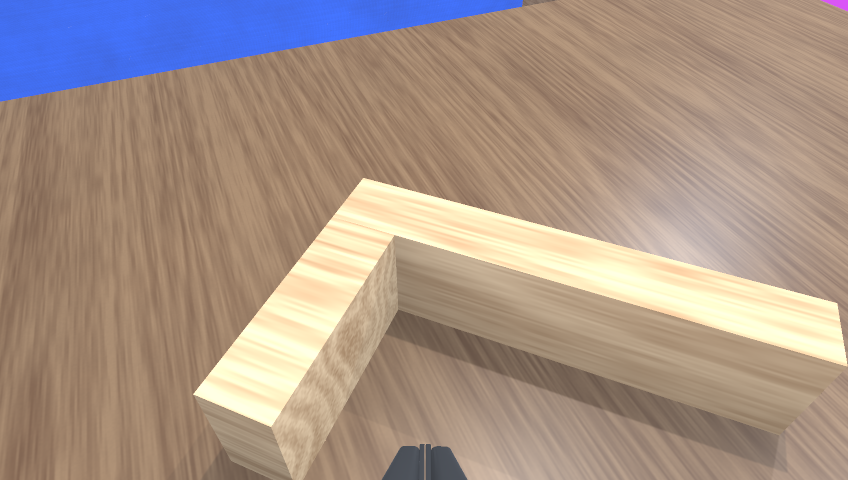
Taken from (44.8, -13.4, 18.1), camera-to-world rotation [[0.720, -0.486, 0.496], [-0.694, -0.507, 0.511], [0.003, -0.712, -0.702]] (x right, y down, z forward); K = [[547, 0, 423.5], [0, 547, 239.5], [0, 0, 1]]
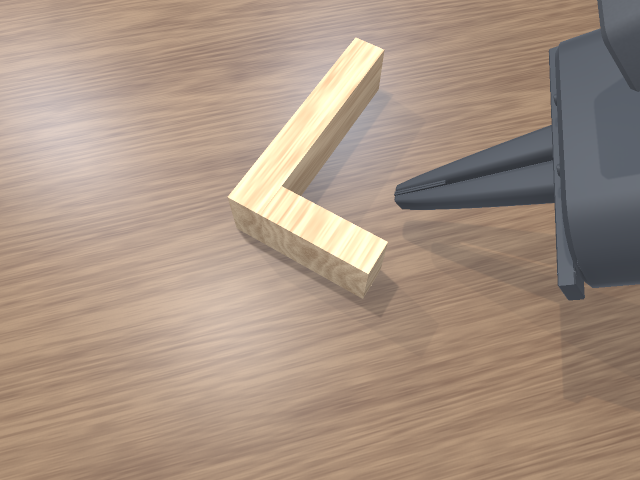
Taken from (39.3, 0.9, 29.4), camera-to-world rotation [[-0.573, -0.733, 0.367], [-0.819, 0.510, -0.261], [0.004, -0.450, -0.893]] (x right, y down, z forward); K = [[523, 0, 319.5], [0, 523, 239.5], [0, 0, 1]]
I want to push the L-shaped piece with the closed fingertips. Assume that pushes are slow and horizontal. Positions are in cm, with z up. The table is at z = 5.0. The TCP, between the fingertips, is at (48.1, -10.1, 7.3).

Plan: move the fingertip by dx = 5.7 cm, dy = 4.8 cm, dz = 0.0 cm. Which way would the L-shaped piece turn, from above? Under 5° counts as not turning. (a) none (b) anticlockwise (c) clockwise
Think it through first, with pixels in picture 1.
The push goes from (425, 462) to (449, 214).
In picture 1, it goes mostly up.
The center of mass is at (483, 310). Projected to the push's height, it's at (485, 293).
The push's line passes left of the center of mass.
Pushing up, left of the center of mass, turns it clockwise.
Answer: c
